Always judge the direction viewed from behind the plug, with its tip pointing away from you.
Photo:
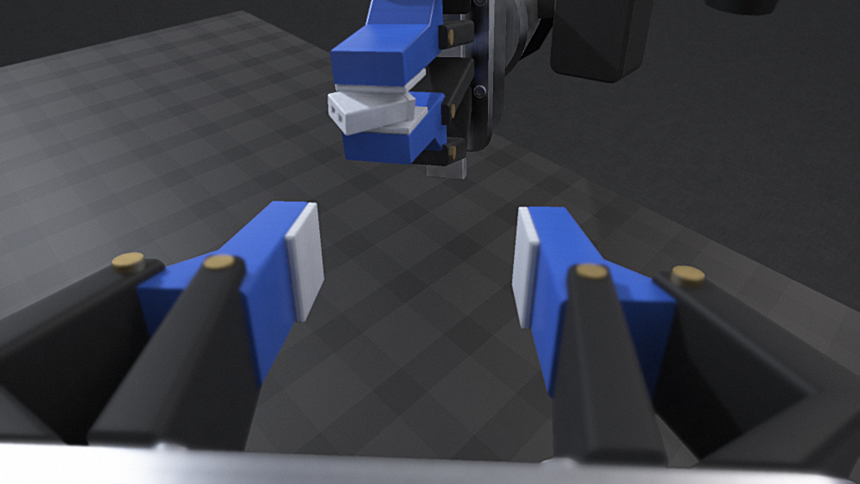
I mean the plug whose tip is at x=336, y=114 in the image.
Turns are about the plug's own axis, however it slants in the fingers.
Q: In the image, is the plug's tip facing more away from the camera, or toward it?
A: toward
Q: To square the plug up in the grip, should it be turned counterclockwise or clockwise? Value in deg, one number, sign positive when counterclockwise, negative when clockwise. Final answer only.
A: -15.5
